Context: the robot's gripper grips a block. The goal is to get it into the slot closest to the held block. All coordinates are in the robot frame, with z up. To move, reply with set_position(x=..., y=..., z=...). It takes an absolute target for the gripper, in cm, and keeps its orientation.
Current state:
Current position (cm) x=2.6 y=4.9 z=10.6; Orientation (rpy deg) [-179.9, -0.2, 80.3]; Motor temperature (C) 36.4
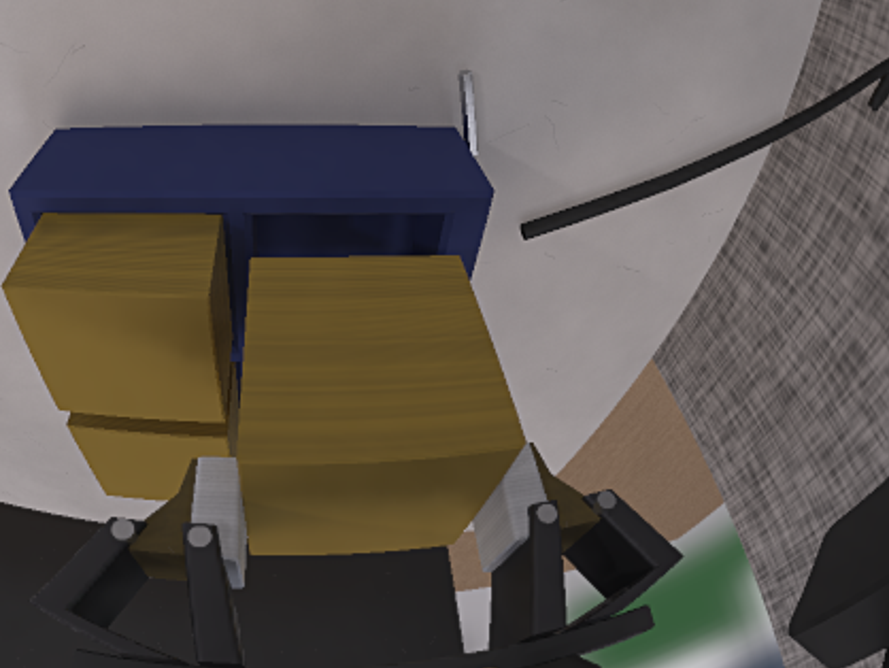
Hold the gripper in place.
set_position(x=2.6, y=4.9, z=10.6)
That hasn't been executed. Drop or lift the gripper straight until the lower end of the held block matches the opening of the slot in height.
set_position(x=2.6, y=4.9, z=9.1)
